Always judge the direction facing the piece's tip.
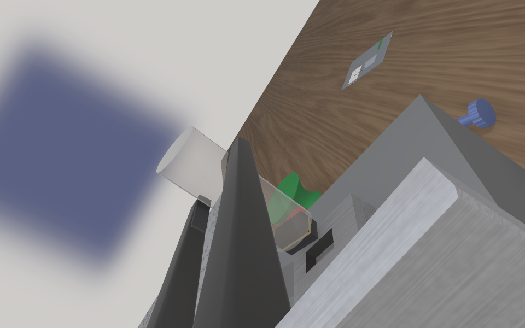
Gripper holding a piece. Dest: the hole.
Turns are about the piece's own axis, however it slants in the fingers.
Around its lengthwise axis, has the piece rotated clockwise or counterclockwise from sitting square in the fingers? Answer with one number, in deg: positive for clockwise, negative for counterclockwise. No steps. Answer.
-14
